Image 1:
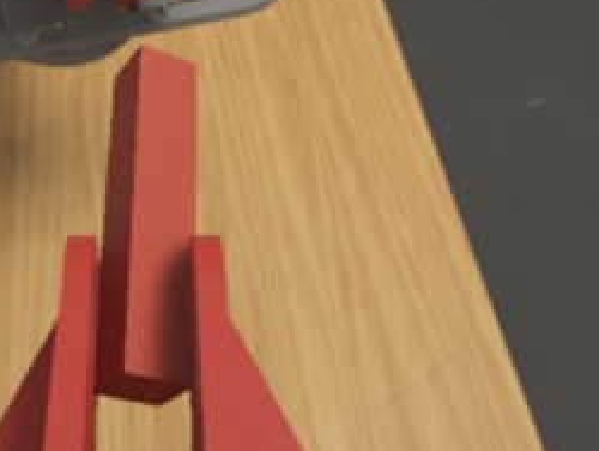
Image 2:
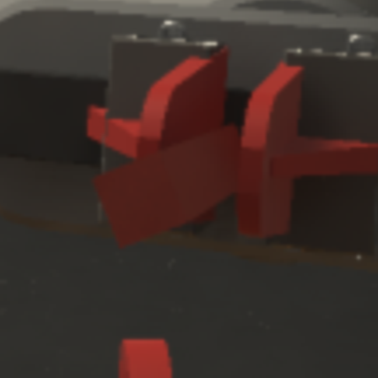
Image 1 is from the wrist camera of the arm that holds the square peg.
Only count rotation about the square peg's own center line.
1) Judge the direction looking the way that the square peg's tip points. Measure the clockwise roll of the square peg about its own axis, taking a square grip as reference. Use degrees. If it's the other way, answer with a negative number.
27.5
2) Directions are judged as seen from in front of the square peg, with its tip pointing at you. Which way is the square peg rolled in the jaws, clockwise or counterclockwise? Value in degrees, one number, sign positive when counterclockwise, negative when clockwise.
27.5
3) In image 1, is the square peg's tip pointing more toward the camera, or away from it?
away
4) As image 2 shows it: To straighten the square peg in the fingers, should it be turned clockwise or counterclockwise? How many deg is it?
27.5° clockwise
